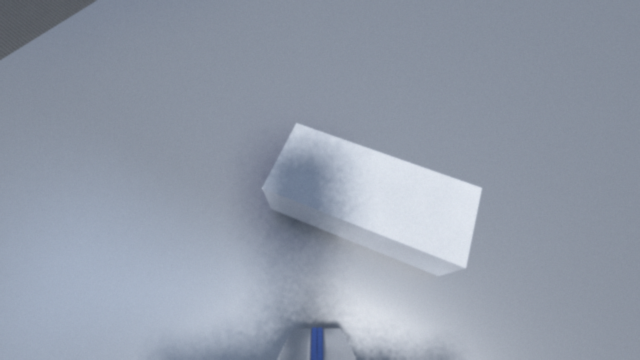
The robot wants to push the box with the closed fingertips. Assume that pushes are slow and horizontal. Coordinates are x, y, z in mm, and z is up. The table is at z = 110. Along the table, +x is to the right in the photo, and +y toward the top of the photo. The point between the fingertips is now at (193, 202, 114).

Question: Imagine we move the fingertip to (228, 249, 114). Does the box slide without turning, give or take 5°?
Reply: No

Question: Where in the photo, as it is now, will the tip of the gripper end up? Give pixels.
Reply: (394, 214)
